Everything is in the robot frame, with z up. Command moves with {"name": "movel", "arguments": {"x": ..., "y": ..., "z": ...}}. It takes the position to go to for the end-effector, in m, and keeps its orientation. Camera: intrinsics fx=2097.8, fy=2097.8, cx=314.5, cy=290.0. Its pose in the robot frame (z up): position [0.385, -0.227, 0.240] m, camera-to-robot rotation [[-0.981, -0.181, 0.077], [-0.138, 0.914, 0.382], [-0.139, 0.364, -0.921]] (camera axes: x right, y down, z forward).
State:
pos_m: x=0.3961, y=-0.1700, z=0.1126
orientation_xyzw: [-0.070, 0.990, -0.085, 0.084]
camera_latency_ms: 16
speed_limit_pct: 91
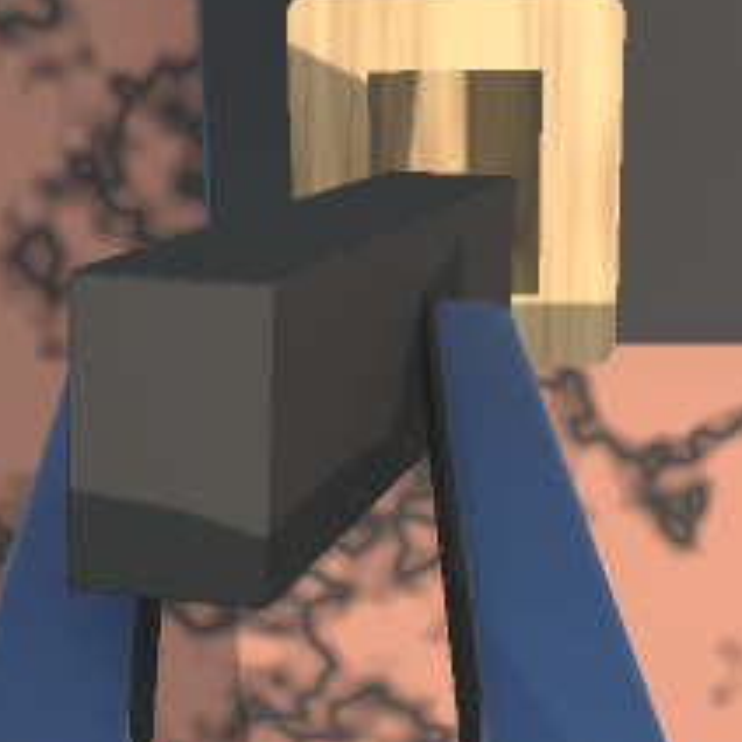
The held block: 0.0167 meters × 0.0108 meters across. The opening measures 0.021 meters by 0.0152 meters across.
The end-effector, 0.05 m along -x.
{"name": "movel", "arguments": {"x": 0.3461, "y": -0.1700, "z": 0.1126}}
